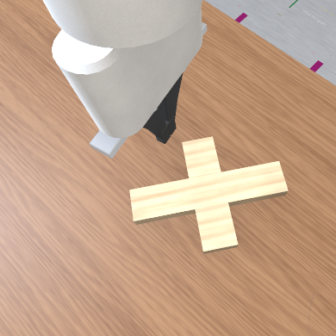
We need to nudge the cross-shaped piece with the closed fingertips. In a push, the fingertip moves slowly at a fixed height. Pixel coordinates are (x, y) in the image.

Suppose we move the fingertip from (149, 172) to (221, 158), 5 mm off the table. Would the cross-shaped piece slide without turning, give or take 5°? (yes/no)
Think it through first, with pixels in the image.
In the image, it goes mostly right.
The center of mass is at (208, 192).
The push's line passes above the center of mass.
Pushing right, above the center of mass, turns it clockwise.
Answer: no
